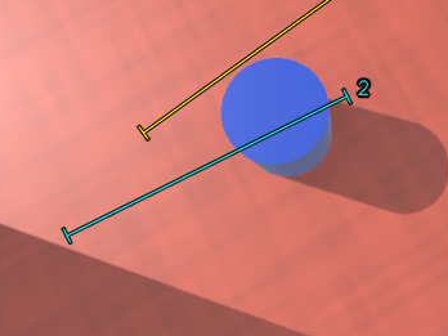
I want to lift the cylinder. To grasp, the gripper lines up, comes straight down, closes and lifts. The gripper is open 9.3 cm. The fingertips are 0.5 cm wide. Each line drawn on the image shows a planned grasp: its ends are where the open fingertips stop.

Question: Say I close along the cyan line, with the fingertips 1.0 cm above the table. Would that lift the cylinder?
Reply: Yes.
